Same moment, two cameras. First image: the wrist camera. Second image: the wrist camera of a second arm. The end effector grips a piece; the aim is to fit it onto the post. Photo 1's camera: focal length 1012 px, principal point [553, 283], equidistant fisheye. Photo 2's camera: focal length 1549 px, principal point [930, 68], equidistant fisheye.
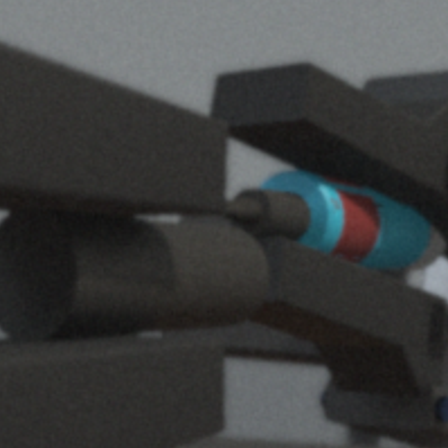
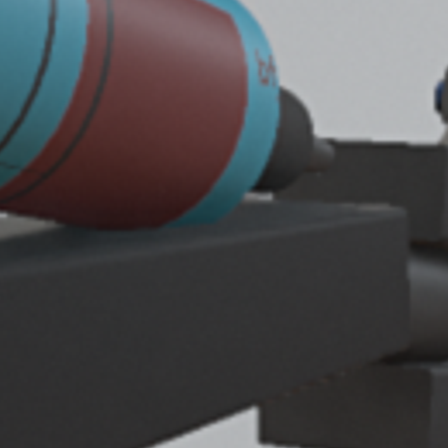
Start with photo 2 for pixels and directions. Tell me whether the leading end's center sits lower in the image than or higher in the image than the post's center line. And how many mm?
10.3 mm lower
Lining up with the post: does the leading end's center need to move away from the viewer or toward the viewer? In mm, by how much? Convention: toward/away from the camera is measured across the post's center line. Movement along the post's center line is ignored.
8.9 mm toward
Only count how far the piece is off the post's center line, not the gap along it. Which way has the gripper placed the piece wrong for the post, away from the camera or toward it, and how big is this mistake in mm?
Away from the camera, 8.9 mm.
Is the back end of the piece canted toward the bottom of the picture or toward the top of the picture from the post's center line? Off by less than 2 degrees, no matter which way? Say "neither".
neither
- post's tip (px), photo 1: [220, 208]
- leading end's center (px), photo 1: [226, 276]
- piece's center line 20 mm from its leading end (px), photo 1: [130, 275]
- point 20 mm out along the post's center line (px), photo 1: [138, 197]
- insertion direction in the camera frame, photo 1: [0.20, 0.00, 0.98]
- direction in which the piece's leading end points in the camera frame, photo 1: [0.20, 0.00, 0.98]
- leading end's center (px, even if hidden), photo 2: [278, 289]
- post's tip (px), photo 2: [318, 156]
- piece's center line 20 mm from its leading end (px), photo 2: [372, 299]
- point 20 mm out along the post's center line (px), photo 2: [419, 187]
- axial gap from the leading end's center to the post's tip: 15.3 mm
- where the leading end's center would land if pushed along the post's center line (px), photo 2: [186, 279]
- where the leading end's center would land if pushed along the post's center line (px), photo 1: [283, 277]
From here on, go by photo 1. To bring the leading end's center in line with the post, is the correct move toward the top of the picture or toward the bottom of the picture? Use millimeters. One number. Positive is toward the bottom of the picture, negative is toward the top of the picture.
-8.6
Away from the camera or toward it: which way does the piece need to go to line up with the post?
away
